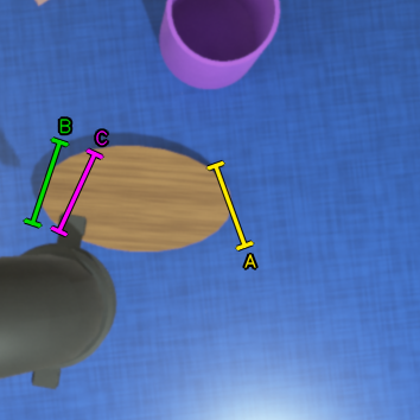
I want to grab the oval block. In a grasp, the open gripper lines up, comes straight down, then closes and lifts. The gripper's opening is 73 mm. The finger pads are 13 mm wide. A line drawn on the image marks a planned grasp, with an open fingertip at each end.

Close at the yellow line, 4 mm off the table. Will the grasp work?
No
